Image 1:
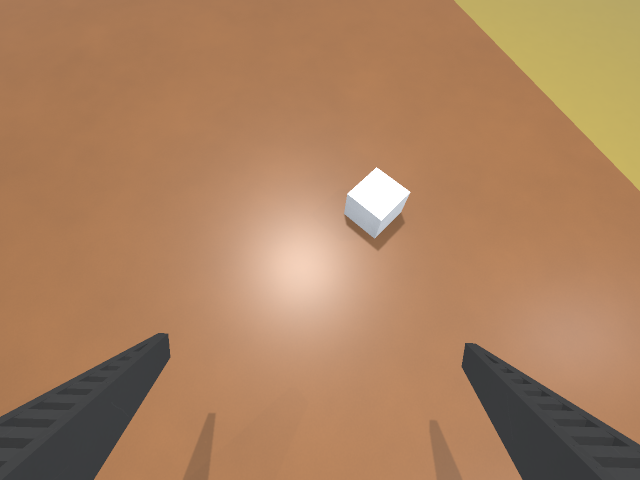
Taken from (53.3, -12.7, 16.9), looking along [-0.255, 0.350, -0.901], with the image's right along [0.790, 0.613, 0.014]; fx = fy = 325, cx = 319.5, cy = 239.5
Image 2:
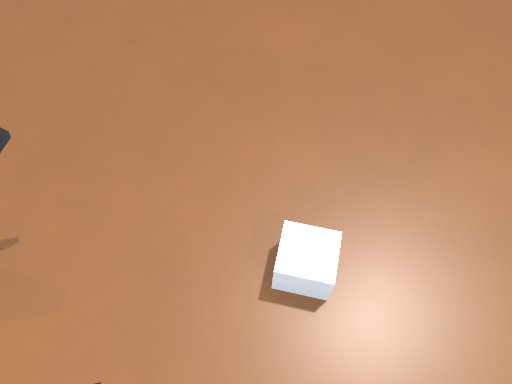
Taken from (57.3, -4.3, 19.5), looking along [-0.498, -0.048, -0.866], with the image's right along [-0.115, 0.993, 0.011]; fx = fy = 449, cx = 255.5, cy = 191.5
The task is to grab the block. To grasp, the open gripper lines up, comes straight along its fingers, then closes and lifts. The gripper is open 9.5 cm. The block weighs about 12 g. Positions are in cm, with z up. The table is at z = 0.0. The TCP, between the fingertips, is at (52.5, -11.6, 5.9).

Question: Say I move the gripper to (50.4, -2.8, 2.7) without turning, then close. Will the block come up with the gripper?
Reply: No.

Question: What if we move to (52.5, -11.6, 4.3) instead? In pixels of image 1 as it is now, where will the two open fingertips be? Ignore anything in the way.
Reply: (186, 351) and (445, 359)

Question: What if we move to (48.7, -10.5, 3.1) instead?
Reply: (156, 276) and (371, 283)

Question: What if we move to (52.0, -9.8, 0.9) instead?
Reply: (234, 321) and (429, 328)

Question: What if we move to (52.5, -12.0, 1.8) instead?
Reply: (201, 365) and (420, 372)

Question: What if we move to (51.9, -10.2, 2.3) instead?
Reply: (217, 320) and (431, 327)

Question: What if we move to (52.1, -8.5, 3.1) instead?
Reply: (243, 289) and (460, 296)

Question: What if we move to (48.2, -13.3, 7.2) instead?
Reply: (12, 293) and (326, 303)
